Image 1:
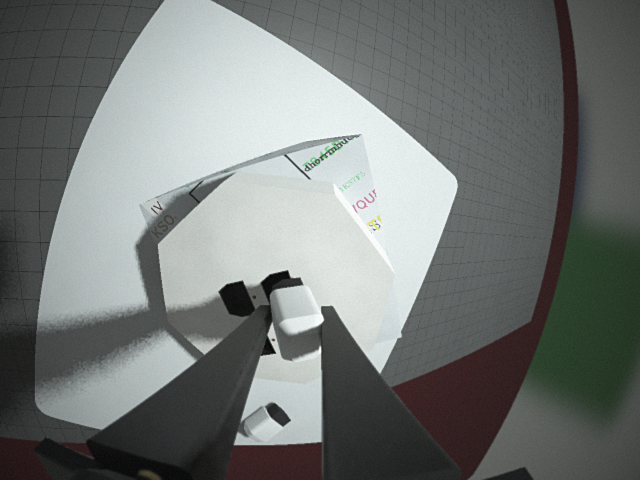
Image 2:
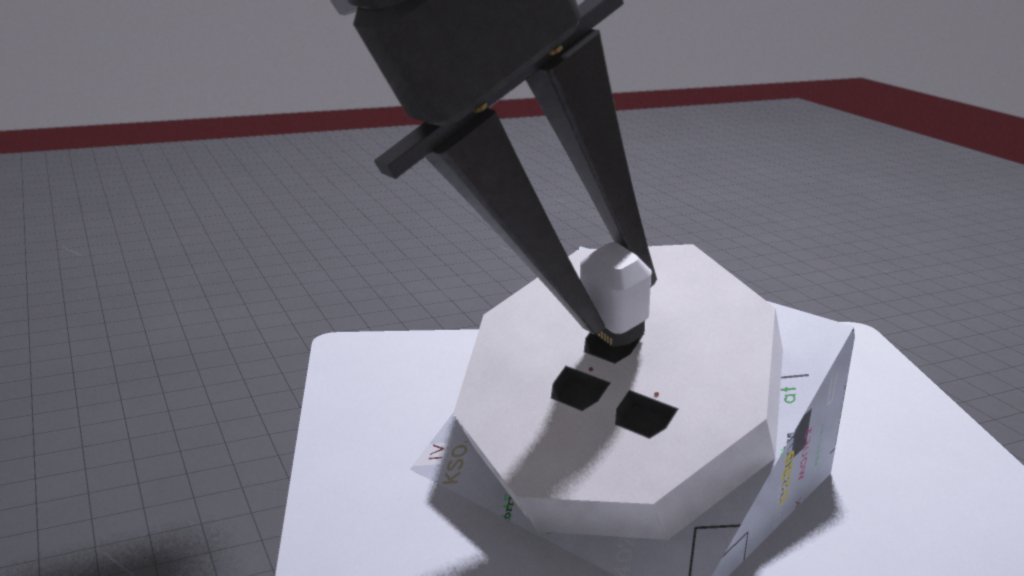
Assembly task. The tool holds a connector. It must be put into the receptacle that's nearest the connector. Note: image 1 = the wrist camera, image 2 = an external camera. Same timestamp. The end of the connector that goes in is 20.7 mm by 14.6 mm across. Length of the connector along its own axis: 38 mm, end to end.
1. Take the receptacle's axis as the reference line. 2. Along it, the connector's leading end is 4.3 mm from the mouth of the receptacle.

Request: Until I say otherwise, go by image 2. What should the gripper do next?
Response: Tilt the connector's rear end 16.1 degrees to the left and 4.8 degrees nearer to the camera, pivoting on its leading end. Twist it 14.9 degrees anticlockwise, as seen from its rear end. Move the connector 3.6 mm to the left and 2.1 mm nearer to the camera. Then push it straight in.
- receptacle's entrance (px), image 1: [279, 291]
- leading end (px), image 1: [286, 295]
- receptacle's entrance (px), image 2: [609, 343]
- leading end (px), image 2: [613, 330]
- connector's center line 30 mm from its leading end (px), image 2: [615, 272]
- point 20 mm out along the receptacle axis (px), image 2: [597, 312]
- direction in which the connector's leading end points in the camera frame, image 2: [0.05, 0.78, 0.63]
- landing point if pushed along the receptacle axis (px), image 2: [616, 336]
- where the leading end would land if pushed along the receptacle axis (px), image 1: [287, 291]

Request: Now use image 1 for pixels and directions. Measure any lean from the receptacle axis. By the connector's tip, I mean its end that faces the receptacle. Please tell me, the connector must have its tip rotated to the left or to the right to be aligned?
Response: To the right.

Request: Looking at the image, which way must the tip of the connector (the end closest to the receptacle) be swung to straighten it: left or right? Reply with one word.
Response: right
